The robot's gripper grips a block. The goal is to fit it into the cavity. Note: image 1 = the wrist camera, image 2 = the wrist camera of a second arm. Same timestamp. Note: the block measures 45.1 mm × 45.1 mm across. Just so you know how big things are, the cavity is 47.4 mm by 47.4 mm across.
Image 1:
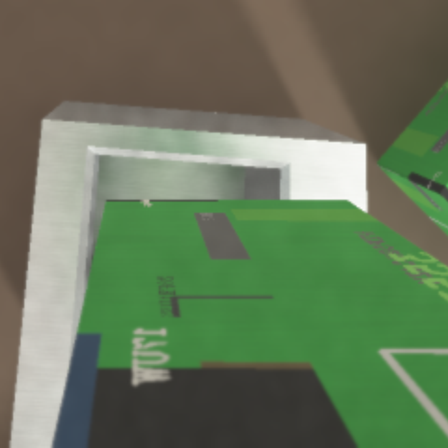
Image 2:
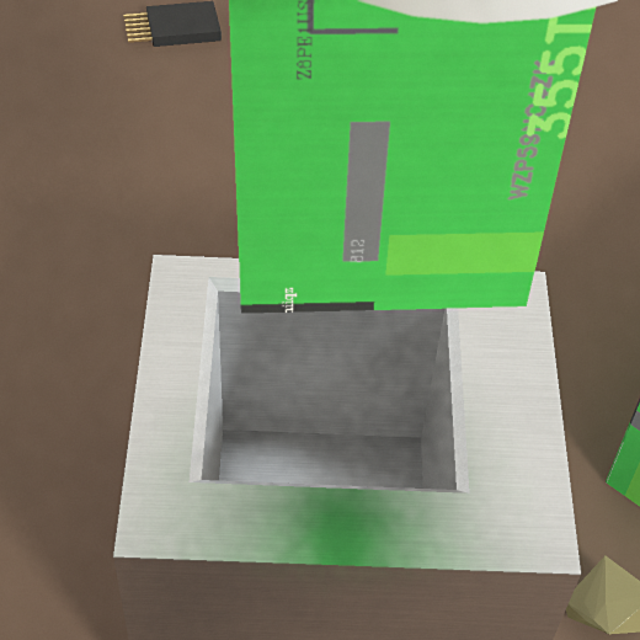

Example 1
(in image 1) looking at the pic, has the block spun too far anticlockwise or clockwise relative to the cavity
anticlockwise

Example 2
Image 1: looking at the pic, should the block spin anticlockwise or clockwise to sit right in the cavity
clockwise

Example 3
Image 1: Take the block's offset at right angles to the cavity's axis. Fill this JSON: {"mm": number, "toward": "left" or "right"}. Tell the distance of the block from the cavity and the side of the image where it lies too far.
{"mm": 5, "toward": "right"}

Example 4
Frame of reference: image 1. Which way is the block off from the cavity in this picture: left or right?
right
